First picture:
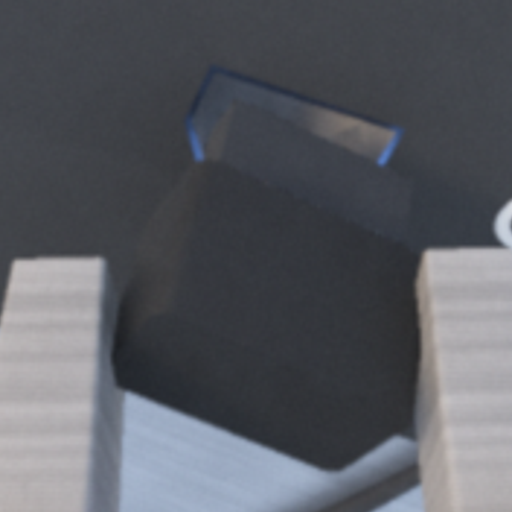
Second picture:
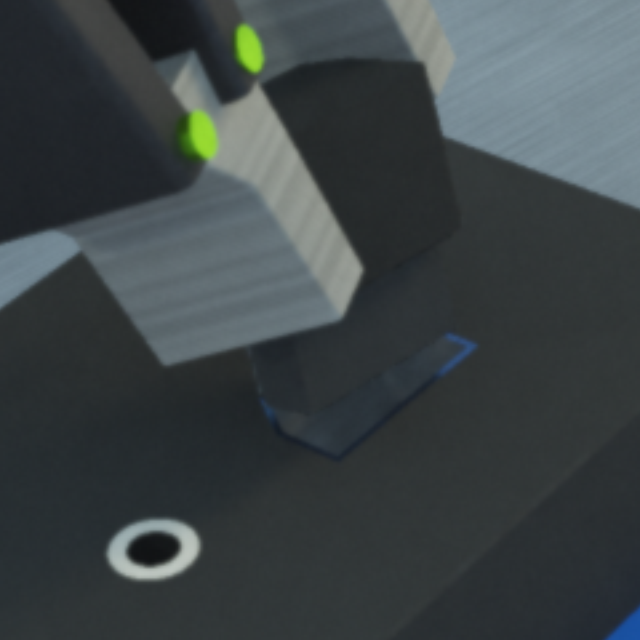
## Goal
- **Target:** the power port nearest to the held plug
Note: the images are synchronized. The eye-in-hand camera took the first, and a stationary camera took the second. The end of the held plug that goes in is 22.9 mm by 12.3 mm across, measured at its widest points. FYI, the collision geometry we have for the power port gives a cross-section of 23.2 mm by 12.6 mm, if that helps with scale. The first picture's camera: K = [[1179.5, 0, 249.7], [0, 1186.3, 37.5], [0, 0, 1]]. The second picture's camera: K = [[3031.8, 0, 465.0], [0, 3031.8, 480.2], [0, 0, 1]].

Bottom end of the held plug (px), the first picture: (302, 163)
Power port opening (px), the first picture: (285, 142)
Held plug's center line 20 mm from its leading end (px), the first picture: (270, 311)
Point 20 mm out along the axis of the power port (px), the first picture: (291, 260)
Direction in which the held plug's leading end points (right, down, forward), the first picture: [0.20, -0.71, 0.68]
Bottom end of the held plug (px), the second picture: (347, 365)
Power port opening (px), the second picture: (359, 381)
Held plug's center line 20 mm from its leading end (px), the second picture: (303, 195)
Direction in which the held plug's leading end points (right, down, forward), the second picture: [0.22, 0.89, 0.40]
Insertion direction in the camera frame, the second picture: [0.05, 0.77, 0.63]
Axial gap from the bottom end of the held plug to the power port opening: 3 mm
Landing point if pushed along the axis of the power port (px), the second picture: (350, 390)
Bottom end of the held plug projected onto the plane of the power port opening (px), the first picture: (301, 145)

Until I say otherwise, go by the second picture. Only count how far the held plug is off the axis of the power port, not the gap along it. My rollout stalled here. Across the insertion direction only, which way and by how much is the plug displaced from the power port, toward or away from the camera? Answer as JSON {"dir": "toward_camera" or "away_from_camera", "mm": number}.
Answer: {"dir": "toward_camera", "mm": 2}

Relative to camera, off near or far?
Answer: Near

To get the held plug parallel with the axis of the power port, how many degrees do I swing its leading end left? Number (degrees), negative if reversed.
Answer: 8

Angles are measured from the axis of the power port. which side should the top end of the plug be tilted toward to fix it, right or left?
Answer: right

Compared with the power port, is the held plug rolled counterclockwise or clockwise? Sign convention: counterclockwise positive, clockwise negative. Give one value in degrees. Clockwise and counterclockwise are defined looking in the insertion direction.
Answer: -4

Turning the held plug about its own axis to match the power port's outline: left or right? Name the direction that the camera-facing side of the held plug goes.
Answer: Right

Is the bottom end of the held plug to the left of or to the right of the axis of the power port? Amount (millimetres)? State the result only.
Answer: 1 mm left

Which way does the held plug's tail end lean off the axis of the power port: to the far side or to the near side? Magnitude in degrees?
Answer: 16° to the far side

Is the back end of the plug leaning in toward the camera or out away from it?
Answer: away
